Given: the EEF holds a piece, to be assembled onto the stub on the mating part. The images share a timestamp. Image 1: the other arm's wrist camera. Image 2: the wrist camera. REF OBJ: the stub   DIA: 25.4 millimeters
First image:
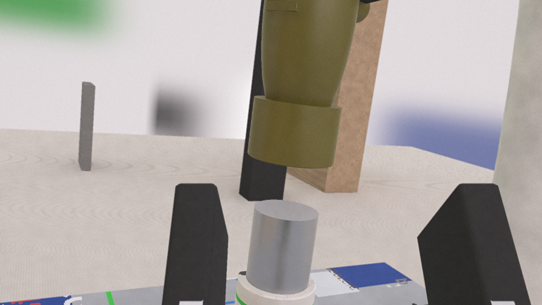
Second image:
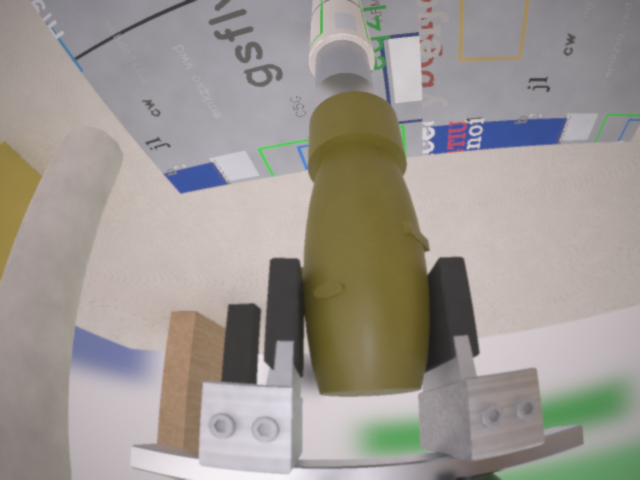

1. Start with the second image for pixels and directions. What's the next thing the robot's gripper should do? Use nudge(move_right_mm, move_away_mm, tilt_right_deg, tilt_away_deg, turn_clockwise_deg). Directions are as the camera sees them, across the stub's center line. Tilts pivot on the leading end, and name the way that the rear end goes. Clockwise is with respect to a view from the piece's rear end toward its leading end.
nudge(-2.4, 2.5, 0, 0, 0)
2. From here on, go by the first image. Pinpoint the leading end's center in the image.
(290, 158)
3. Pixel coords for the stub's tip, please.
(286, 209)
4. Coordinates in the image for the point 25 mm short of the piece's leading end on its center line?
(299, 91)
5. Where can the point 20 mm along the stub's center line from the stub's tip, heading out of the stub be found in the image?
(293, 159)
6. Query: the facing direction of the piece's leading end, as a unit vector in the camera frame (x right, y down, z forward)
[-0.12, 0.98, 0.18]
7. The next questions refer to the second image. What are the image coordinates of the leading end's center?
(353, 126)
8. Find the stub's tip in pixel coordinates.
(345, 97)
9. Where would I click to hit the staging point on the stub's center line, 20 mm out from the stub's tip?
(347, 129)
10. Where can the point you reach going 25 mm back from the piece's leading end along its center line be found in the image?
(358, 178)
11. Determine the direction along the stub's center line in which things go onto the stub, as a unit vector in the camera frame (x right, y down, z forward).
[0.00, -0.86, 0.51]
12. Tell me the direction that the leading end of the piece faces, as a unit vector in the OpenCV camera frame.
[0.00, -0.86, 0.51]
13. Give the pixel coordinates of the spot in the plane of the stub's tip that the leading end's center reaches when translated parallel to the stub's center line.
(350, 92)
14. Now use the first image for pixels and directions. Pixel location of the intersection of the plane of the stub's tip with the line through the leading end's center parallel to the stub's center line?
(283, 211)
